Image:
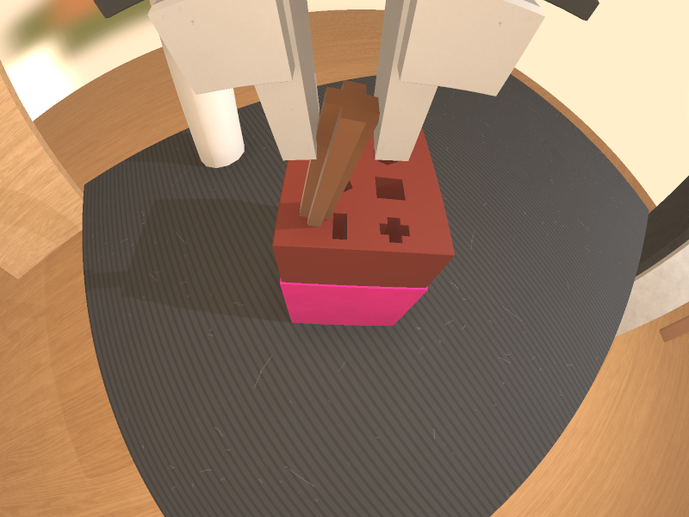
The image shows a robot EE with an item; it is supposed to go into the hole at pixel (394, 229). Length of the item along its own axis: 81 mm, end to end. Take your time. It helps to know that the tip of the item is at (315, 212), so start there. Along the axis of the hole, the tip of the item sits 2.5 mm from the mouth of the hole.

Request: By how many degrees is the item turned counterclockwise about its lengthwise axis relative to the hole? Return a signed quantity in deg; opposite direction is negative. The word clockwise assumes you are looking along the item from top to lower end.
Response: 0
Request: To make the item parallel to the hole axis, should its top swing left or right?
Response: Left
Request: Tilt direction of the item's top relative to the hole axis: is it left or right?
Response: Right
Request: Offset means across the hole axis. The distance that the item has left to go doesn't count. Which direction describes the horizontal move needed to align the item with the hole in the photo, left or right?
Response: Right
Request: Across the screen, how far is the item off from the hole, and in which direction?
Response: 42.9 mm to the left
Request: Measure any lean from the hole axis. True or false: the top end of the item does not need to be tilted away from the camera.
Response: False
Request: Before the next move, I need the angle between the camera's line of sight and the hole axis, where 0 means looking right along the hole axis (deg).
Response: 37°
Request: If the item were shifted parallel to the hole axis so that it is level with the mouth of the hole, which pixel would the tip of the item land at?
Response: (315, 214)
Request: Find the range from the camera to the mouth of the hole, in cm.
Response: 15.0 cm
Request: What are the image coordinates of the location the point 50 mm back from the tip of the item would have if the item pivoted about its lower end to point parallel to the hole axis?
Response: (316, 134)
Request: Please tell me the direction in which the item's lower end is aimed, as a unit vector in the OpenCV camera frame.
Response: [-0.22, 0.23, 0.95]
